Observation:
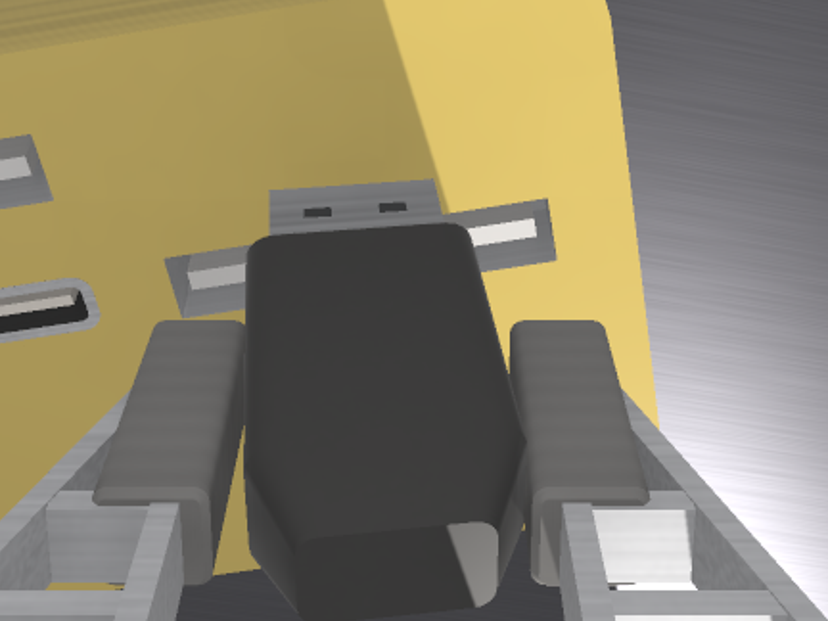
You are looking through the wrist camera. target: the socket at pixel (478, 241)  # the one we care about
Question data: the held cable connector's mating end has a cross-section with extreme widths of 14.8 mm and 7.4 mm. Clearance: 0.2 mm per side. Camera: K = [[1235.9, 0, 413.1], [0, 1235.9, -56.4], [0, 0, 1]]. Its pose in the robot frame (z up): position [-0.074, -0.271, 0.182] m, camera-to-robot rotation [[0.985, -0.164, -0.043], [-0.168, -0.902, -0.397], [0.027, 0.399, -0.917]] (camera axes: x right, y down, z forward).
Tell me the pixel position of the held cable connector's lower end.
(352, 218)

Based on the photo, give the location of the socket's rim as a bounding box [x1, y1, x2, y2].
[397, 197, 557, 283]

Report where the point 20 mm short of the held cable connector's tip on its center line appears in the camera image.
(371, 370)

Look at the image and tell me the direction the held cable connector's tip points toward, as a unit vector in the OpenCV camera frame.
[-0.12, -0.37, 0.92]

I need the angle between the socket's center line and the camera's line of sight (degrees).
37

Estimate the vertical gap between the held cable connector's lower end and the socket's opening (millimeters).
8.7

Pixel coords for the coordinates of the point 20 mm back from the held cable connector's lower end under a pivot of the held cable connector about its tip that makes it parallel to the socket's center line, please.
(347, 376)

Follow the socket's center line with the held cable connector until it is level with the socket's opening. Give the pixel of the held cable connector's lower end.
(354, 164)

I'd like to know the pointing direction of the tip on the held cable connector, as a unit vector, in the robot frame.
[-0.09, -0.01, -1.00]

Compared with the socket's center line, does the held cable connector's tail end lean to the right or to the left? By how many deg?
5° right

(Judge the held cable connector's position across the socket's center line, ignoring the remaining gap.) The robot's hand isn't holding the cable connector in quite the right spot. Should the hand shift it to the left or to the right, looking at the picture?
It should shift it to the right.

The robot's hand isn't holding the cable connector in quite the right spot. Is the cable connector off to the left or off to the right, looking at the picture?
It's off to the left.

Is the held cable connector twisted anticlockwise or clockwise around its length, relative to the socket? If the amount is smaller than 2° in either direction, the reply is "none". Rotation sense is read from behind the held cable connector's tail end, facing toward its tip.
Clockwise

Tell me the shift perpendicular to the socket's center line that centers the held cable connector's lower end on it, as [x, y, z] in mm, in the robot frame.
[10.5, -11.3, 0.0]

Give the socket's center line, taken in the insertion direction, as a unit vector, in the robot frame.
[0.00, 0.00, -1.00]

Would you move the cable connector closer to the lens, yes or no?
No

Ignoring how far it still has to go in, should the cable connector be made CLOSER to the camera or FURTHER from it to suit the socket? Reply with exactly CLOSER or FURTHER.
FURTHER

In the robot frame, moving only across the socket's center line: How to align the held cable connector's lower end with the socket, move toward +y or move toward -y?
-y

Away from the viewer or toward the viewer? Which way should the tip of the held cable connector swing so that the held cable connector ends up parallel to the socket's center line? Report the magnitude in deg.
1° toward

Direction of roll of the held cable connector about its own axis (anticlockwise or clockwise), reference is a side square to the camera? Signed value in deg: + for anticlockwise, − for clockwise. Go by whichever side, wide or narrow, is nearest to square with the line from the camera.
-5
